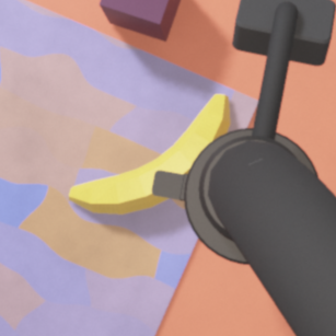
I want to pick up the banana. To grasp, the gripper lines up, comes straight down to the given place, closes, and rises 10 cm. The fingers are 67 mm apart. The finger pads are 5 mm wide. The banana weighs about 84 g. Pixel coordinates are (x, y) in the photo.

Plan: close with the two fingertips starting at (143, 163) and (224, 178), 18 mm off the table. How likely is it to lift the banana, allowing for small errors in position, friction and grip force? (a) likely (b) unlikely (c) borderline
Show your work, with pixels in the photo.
Way in: clear.
The fingers overlap it by 11 mm from their tips.
They meet a corner or a slope.
That's too steep for friction to hold.
Answer: b
